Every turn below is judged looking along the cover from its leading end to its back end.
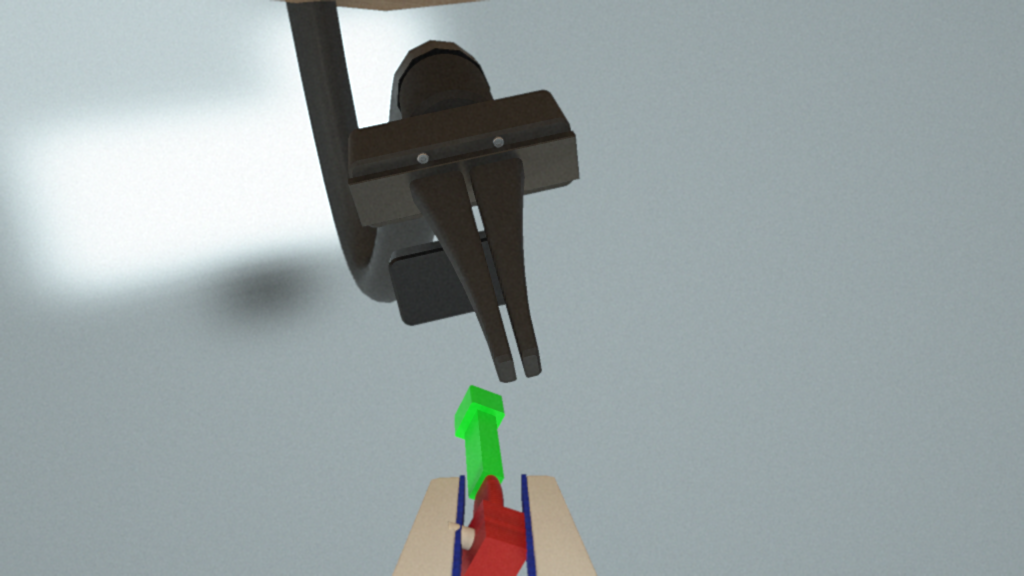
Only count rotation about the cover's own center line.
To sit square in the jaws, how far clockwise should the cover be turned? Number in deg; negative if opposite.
26
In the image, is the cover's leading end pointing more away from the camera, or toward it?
Away
